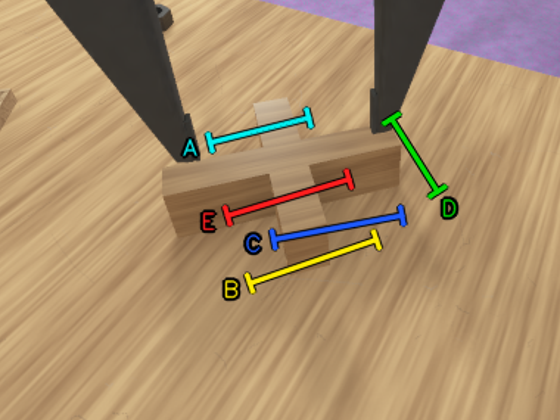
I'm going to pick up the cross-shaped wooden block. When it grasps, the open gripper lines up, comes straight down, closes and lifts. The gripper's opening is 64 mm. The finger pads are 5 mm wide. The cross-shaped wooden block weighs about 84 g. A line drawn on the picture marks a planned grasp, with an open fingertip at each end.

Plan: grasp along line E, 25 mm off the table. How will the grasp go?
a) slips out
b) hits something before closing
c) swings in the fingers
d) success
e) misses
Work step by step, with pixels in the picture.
Open fingertips: (227, 215) and (349, 179)
Way in: clear.
The fingers overlap it by 8 mm from their tips.
Width at the pads: 20 mm
Once gripped, the pads press on it about 5° from head-on.
Weight: about 84 g
Center of mass: (288, 177), 22 mm horizontally from the middle of where it's gripped
The pads can hold that.
Answer: d
